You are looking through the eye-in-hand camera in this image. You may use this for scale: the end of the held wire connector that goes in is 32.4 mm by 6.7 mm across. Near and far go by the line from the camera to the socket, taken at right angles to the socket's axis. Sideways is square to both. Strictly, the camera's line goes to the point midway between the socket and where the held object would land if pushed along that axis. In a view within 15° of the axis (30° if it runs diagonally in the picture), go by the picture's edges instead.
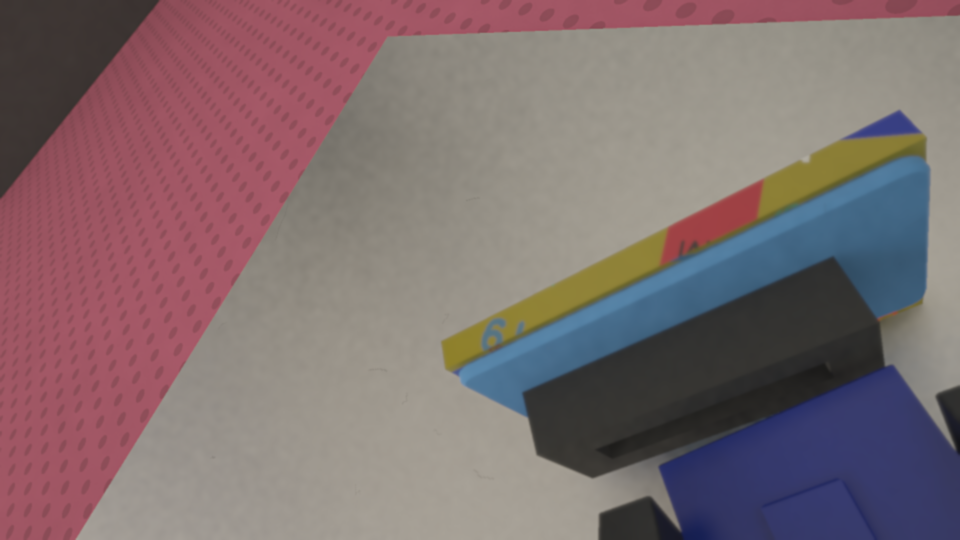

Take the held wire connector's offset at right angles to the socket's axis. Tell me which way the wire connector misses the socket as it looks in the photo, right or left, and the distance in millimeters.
Right, 7.0 millimeters

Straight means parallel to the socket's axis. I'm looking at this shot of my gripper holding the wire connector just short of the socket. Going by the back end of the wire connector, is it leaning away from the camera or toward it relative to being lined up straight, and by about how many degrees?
Toward the camera, 4°

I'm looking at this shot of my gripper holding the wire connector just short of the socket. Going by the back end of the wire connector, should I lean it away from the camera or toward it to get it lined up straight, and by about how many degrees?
Away from the camera, 4°

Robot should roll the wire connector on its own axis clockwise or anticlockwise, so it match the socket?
clockwise
